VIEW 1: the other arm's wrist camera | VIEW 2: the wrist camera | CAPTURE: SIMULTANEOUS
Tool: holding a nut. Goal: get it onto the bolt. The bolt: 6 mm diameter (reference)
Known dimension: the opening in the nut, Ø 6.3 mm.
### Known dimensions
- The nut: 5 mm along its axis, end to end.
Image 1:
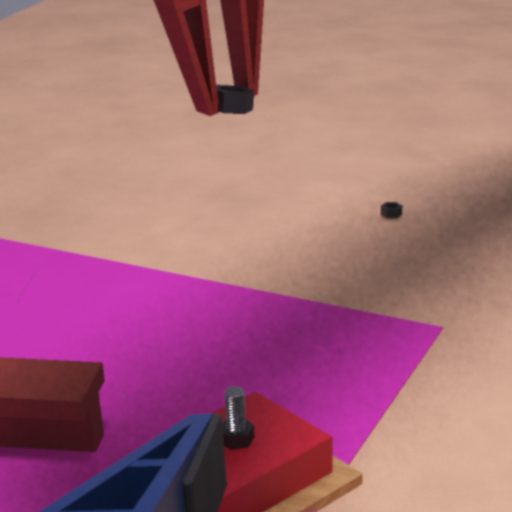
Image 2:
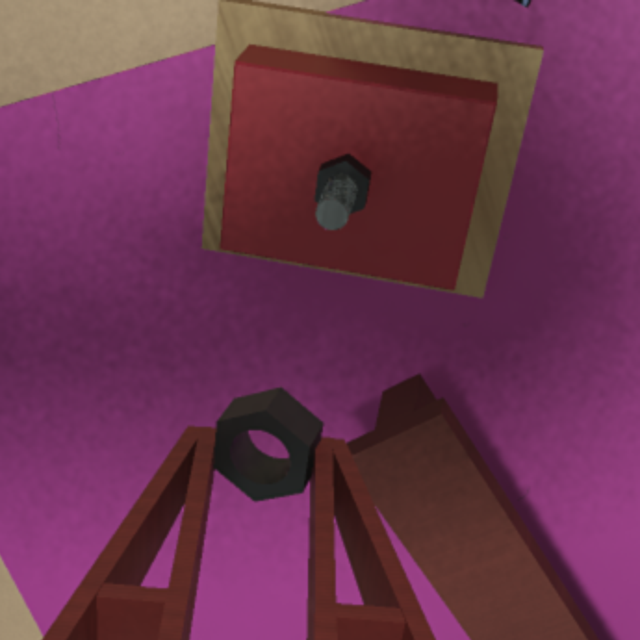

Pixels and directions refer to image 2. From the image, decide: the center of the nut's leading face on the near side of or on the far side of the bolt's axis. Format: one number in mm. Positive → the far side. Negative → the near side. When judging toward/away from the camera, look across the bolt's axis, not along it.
-12
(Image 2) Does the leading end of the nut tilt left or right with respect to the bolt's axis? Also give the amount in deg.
8° right
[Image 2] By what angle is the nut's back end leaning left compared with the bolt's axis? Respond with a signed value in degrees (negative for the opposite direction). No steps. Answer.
8
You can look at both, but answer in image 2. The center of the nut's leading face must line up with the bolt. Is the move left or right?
Left
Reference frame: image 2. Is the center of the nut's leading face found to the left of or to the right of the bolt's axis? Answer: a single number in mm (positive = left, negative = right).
-3
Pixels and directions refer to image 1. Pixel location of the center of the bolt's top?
[234, 391]
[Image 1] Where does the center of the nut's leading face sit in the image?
[230, 109]
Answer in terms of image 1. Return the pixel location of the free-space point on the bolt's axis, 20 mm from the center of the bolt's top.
[231, 332]
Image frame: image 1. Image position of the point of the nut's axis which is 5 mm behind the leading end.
[232, 89]
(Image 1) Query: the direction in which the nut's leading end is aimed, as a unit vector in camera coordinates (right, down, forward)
[-0.11, 0.91, 0.41]
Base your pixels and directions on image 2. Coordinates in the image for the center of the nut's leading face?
[276, 431]
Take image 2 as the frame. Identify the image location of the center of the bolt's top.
[331, 215]
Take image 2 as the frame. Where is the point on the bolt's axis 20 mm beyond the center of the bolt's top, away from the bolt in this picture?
[314, 259]
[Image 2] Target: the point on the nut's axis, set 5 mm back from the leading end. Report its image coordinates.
[260, 457]
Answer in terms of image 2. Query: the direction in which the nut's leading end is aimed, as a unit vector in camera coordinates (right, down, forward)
[0.33, -0.55, 0.77]
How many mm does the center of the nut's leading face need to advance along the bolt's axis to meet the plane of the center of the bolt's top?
89 mm
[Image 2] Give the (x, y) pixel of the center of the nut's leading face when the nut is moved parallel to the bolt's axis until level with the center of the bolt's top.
[371, 158]
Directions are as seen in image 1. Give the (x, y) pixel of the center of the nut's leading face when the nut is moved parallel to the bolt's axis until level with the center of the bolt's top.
[244, 412]
